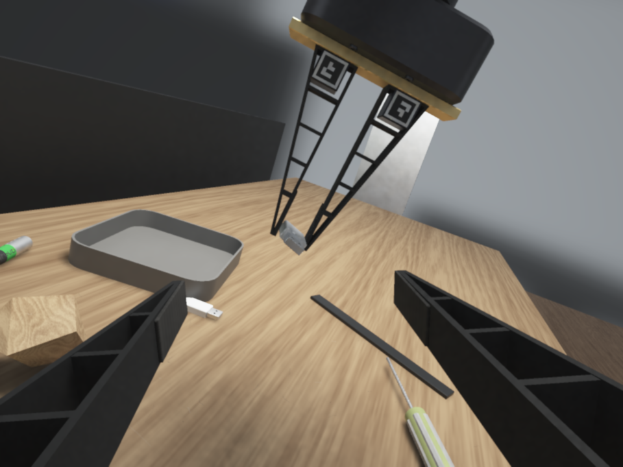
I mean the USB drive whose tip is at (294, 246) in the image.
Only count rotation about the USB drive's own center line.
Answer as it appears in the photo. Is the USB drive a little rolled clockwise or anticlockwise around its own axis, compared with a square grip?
clockwise
